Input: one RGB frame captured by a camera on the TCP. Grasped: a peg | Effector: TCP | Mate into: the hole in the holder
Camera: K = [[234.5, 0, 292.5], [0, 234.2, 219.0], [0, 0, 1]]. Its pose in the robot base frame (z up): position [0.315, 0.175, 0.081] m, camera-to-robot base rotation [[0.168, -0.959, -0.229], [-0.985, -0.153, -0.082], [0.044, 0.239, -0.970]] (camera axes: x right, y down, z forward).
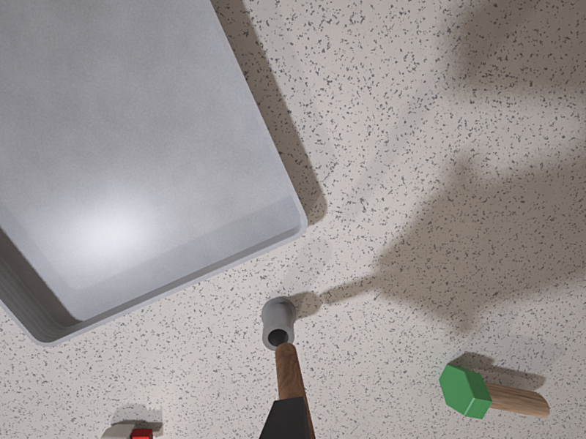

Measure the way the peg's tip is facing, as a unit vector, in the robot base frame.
[-0.09, 0.08, -0.99]

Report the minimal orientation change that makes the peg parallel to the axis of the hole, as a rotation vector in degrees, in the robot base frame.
[-5, -5, 0]

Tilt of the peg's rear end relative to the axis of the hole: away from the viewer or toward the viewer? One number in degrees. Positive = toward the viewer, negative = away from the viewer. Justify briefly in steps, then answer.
Tip at [285, 352]
20 mm back along its center line: [291, 389]
If it were straight, that would be at [286, 392]
The difference has a component of 3.2 px toward the viewer
At about 2.05 px/mm, that's 3.2 / 2.05 = 1.6 mm
Its rear end leans asin(1.6 / 20) = 5° that way, so its tip points away from the viewer
=> 5

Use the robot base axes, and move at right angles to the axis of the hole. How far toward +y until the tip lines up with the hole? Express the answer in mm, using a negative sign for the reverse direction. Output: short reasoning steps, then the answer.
Move to the right ≈ -3.6 mm, along [0.15, -0.99, 0.00]
Move away from the viewer ≈ 0.9 mm, along [-0.99, -0.15, 0.00]
y: -3.6 × -0.99 + 0.9 × -0.15 = 3.4 mm
=> 3.4

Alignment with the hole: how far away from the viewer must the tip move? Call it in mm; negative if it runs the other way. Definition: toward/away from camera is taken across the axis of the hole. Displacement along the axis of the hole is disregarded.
0.9

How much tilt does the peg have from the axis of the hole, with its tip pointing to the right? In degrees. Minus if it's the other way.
-6

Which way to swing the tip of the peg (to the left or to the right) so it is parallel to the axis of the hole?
right

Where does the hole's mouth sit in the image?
[278, 337]

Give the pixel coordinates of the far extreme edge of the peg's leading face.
[285, 361]

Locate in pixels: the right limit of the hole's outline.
[288, 337]

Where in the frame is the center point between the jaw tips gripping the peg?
[296, 421]

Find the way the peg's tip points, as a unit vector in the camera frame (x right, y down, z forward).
[-0.14, -0.16, 0.98]

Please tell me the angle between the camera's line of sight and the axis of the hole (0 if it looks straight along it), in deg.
41°

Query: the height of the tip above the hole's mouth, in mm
10.4 mm

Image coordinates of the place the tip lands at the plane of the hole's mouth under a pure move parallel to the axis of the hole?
[285, 336]

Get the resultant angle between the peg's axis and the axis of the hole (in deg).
7°
